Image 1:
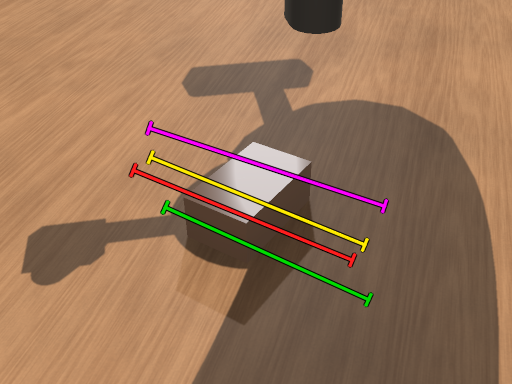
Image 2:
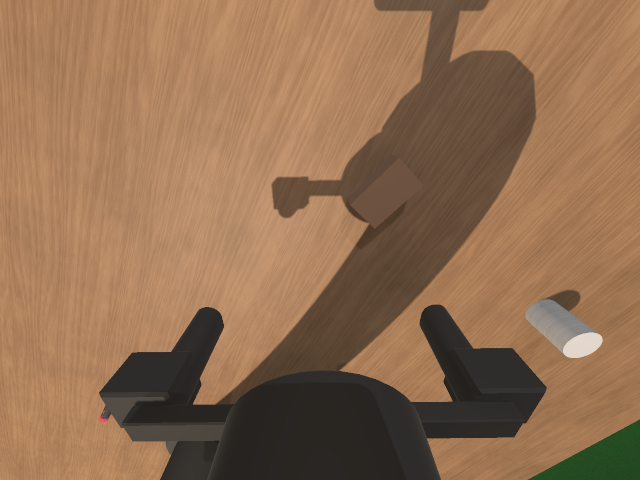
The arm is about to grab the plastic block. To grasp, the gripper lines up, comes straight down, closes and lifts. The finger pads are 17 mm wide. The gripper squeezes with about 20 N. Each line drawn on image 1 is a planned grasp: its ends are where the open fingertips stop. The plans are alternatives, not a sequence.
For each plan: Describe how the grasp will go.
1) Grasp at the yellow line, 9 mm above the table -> It's held firmly, and lifts cleanly.
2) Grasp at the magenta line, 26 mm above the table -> The fingers miss it, and close on air.
